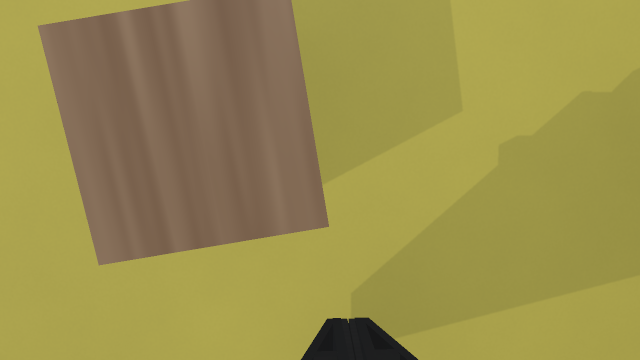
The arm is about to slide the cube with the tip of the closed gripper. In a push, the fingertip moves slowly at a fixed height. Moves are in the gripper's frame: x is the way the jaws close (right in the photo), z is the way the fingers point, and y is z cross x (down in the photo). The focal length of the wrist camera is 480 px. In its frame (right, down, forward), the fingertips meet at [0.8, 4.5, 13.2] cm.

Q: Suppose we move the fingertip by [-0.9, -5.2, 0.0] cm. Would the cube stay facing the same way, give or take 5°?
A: No

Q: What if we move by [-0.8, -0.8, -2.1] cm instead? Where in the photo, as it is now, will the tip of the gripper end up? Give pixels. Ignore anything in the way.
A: [320, 357]

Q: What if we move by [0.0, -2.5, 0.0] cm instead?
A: [348, 257]
